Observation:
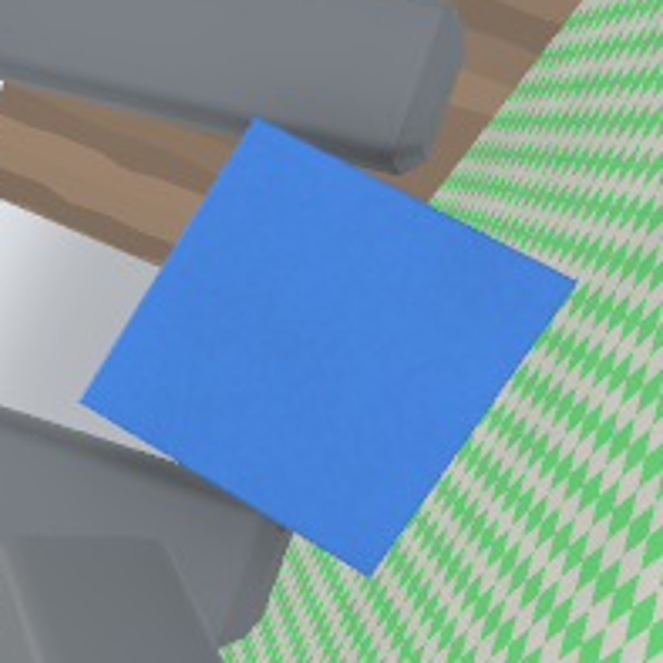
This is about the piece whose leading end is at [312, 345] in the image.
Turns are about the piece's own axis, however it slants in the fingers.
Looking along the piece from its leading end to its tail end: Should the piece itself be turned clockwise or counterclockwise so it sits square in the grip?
counterclockwise
